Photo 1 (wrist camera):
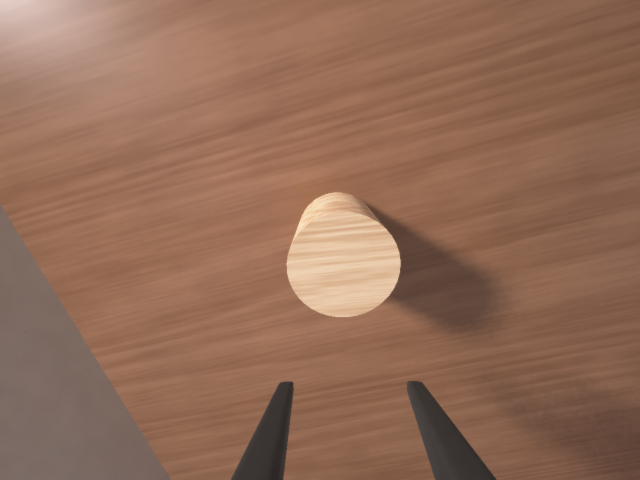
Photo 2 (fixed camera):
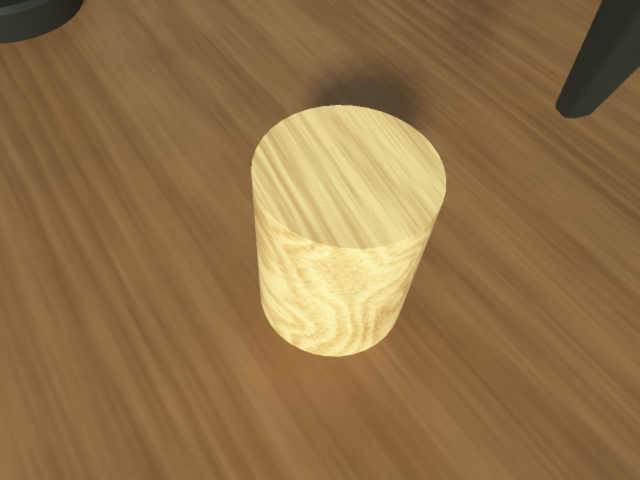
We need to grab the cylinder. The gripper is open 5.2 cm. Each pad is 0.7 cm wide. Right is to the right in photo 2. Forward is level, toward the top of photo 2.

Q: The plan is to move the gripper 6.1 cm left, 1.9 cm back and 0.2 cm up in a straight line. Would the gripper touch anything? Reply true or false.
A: false
